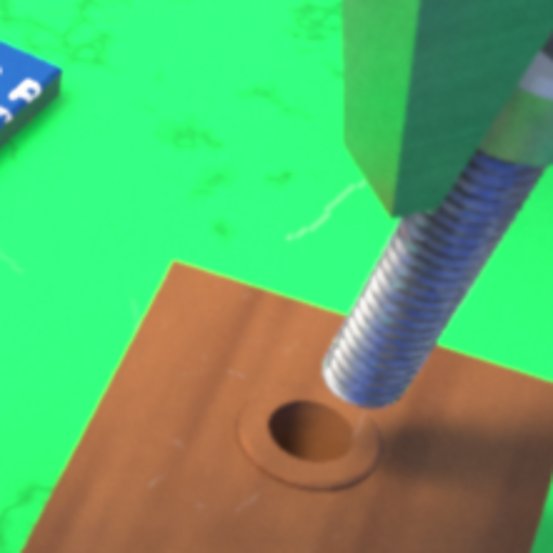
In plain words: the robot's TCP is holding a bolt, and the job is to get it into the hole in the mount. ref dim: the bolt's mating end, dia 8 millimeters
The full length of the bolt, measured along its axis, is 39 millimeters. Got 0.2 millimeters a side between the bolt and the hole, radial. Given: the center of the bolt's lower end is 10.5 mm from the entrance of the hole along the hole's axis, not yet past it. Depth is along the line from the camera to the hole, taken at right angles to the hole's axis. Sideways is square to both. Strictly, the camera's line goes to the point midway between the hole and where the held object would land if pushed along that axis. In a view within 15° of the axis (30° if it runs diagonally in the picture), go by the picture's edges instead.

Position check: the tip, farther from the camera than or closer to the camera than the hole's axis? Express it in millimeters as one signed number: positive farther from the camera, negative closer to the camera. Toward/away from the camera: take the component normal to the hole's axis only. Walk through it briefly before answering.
Tip at (364, 376), hole at (310, 431)
Gap along the axis ≈ 10.5 mm
Pushed straight in, it lands at (327, 453)
Its miss has a component of 15.8 px closer to the camera
Scale that way ≈ 7.29 px/mm
Offset = 15.8 / 7.29 = 2.2 mm
=> -2.2
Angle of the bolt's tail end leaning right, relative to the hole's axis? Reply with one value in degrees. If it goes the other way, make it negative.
3
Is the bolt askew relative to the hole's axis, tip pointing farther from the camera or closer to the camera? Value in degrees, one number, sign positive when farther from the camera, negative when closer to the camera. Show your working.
If it were straight, the bolt would be seen about 49° from end-on
It's seen about 43° from end-on
Its tail end leans 49 - 43 = 6° closer to the camera, so its tip points farther from the camera
=> 6
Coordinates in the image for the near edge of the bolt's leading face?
(350, 405)
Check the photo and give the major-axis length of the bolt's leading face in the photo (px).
86 px
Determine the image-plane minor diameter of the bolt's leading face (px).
64 px
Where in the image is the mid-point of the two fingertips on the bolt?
(480, 160)
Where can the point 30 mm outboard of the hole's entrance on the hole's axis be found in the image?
(424, 180)
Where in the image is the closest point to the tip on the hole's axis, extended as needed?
(346, 353)
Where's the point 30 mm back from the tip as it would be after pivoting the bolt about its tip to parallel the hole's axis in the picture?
(498, 93)
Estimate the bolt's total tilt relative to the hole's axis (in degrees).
7°
